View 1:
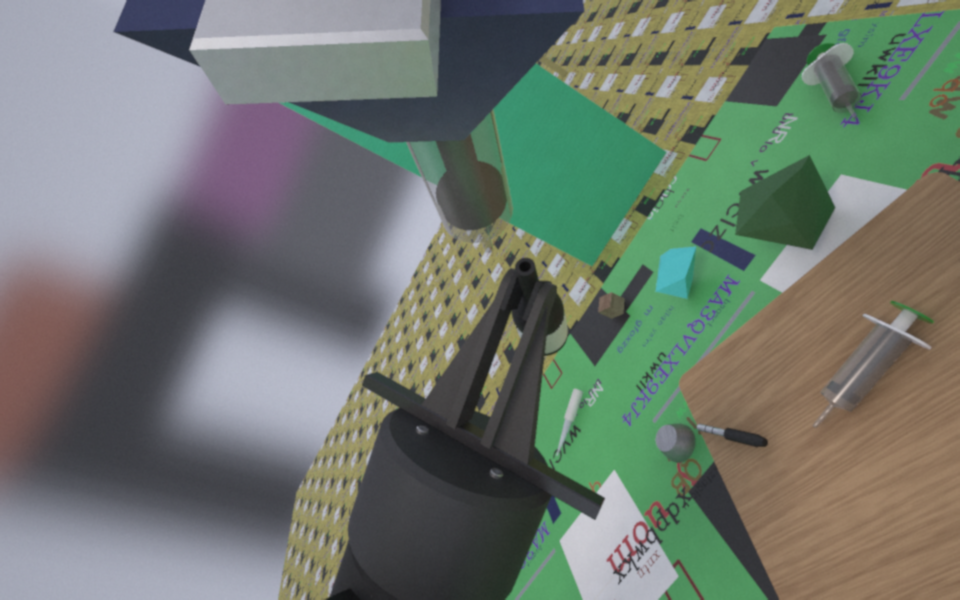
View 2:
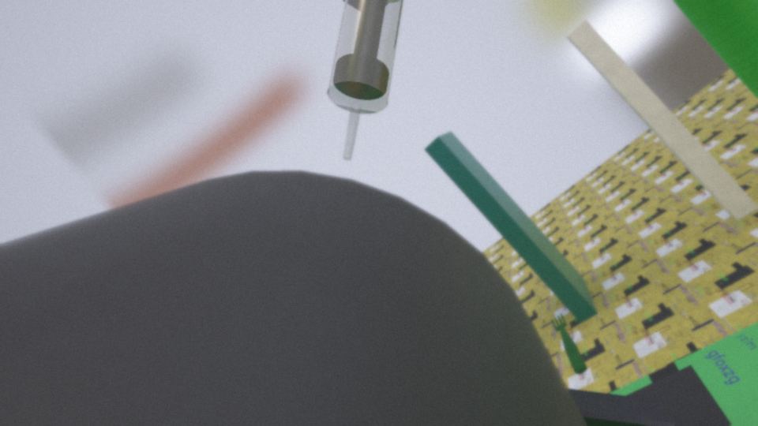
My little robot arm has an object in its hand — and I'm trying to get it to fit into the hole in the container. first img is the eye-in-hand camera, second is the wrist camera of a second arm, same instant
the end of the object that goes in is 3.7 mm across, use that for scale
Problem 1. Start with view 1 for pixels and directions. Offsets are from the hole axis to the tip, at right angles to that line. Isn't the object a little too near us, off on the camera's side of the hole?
No

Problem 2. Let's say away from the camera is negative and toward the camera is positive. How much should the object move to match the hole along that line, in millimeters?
+3 mm

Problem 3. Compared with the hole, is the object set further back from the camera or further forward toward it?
Further back

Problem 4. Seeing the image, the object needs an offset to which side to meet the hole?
The right

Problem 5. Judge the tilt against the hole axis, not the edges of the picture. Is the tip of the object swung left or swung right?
It's swung left.

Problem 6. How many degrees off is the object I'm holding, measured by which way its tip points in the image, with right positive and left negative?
-2°
